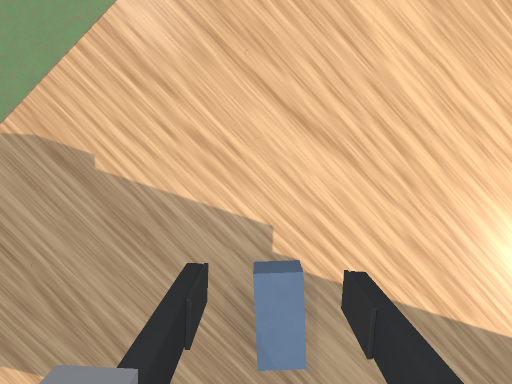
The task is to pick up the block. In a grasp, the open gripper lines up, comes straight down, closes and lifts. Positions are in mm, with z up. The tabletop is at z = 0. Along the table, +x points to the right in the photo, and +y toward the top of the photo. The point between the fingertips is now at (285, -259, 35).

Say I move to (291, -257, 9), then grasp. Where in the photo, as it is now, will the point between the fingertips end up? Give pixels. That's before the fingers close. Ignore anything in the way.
(283, 263)

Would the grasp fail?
No.

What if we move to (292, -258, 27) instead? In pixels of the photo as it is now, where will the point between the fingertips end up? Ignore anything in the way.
(287, 276)

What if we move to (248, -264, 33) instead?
(199, 291)

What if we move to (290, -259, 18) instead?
(281, 273)
